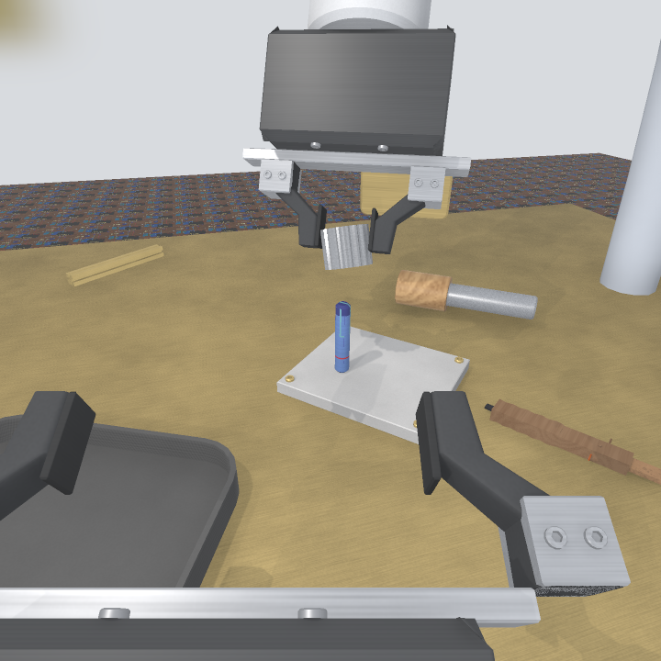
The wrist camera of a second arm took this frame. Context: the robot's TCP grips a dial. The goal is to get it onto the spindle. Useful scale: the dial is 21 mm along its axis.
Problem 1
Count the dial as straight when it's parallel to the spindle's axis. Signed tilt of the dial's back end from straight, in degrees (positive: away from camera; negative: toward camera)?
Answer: +20°
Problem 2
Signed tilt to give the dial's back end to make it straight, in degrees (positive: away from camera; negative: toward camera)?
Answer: -20°
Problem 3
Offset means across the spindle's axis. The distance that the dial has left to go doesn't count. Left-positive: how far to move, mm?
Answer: 2.8 mm
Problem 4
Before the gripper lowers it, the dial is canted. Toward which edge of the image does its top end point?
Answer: Left
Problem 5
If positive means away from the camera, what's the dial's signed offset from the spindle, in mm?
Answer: +2.9 mm
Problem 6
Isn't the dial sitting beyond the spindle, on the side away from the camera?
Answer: Yes
